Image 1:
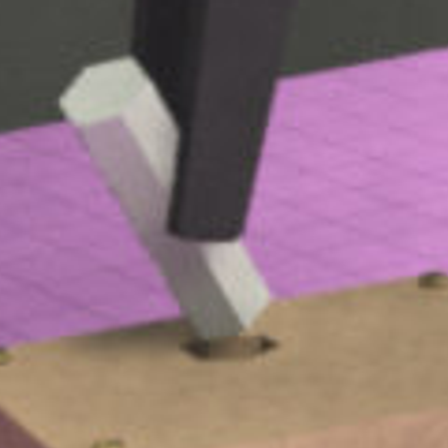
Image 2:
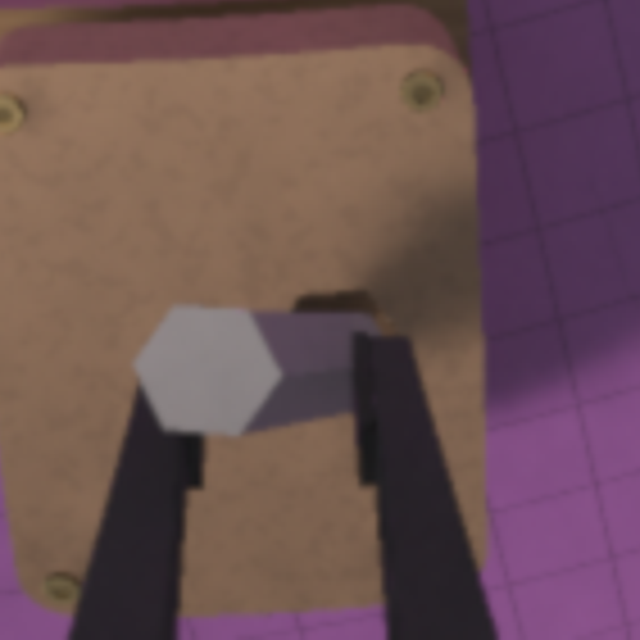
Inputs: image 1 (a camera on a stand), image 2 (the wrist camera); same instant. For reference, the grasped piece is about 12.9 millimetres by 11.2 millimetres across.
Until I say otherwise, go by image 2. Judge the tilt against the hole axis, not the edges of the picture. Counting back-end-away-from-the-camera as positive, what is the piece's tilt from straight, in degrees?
-30 degrees
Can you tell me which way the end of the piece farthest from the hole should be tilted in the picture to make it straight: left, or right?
Right
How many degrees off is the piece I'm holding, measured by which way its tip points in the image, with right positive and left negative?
14°
